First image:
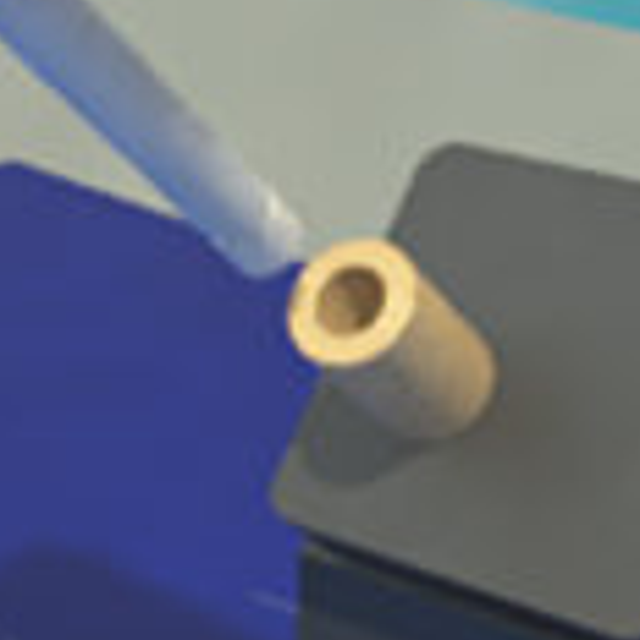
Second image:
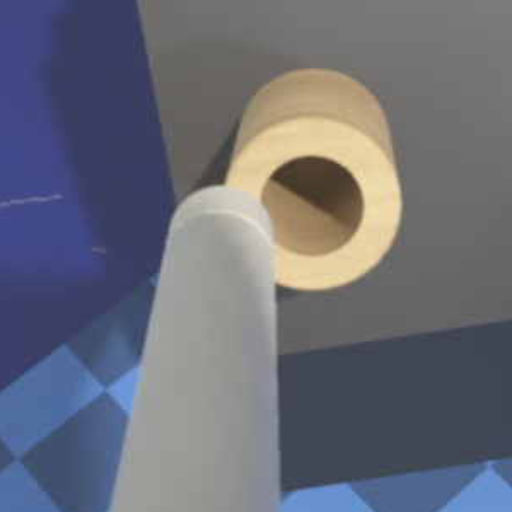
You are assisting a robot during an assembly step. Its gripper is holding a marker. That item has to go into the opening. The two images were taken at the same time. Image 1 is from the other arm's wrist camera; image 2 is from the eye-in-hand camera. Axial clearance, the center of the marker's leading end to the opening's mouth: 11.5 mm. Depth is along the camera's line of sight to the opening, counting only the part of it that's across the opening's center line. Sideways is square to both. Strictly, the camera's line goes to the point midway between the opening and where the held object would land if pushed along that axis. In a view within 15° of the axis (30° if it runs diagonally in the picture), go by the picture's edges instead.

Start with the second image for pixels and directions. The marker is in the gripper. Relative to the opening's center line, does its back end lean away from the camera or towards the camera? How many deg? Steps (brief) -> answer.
Leading end at [221, 233]
50 mm back along its center line: [204, 417]
If it were straight, that would be at [178, 418]
The difference has a component of 4.0 px towards the camera
At about 12.23 px/mm, that's 4.0 / 12.23 = 0.3 mm
Its back end leans asin(0.3 / 50) = 0° that way
Answer: 0°
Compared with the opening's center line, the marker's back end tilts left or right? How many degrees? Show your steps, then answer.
Leading end at [221, 233]
50 mm back along its center line: [204, 417]
If it were straight, that would be at [178, 418]
The difference has a component of 25.3 px right
At about 13.16 px/mm, that's 25.3 / 13.16 = 1.9 mm
Its back end leans asin(1.9 / 50) = 2° that way, so its leading end points left
Answer: Right, 2°
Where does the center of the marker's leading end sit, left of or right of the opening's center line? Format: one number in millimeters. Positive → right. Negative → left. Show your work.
Leading end at [221, 233], opening at [311, 206]
Gap along the axis ≈ 11.5 mm
Pushed straight in, it lands at [228, 205]
Its miss has a component of 83.0 px left
Scale that way ≈ 8.74 px/mm
Offset = 83.0 / 8.74 = 9.5 mm
Answer: -9.5
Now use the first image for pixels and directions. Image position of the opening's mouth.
[350, 300]
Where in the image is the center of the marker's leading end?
[268, 244]
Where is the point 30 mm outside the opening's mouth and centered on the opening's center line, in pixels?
[259, 211]
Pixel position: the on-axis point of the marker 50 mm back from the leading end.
[104, 79]
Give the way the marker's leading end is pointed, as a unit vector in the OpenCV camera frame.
[0.42, 0.40, 0.81]
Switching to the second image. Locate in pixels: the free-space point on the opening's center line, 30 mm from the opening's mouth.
[309, 289]
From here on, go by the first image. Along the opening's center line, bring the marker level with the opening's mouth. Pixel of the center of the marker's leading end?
[303, 277]
